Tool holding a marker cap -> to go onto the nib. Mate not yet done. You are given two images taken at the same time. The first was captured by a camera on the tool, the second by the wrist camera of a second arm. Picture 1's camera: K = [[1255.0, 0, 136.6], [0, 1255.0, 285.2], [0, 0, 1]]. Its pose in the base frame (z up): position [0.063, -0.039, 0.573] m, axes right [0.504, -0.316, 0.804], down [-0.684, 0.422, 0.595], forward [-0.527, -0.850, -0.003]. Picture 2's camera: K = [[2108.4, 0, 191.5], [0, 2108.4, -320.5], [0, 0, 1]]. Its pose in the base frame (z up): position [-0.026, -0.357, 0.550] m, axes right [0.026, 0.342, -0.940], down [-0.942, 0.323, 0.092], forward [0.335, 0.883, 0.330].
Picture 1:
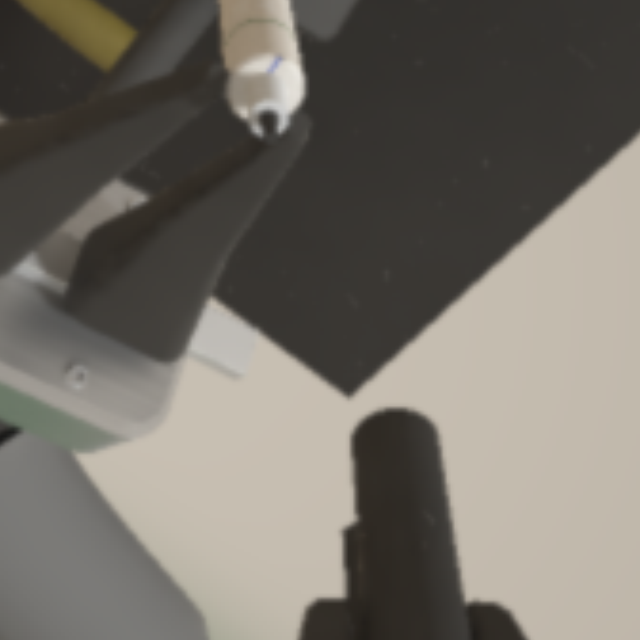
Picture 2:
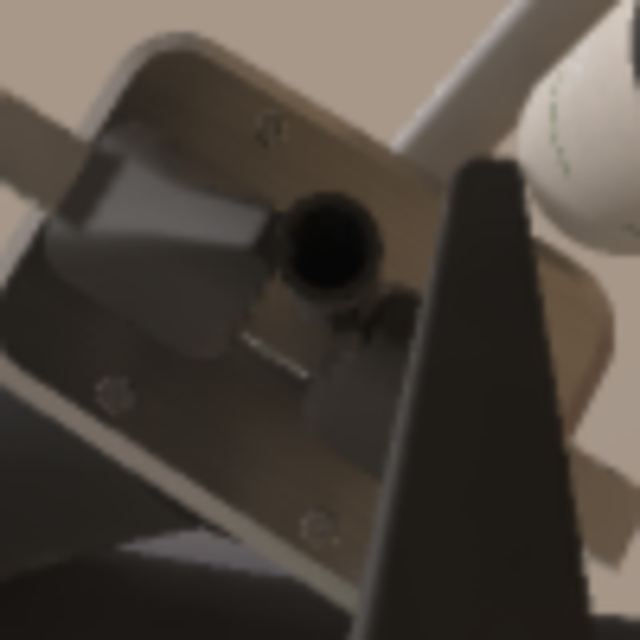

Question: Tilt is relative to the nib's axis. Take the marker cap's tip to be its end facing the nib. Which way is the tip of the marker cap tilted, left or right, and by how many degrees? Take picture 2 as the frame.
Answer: Left, 4 degrees
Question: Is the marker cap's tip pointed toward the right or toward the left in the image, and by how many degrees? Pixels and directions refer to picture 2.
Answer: Toward the left, 4°
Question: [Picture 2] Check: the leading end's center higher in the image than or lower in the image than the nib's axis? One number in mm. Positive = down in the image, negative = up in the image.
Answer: -0.1
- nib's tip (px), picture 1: [271, 138]
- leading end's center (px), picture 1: [394, 439]
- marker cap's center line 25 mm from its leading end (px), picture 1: [413, 607]
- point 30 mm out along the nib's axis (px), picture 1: [285, 254]
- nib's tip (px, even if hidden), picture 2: [576, 179]
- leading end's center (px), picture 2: [327, 247]
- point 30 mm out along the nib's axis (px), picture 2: [511, 221]
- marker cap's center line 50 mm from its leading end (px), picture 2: [335, 286]
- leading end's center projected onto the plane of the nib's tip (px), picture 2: [379, 178]
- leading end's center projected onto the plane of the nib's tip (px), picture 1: [341, 177]
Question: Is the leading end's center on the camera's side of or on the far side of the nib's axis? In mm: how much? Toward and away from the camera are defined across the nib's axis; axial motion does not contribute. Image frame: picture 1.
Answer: far side, 9.1 mm
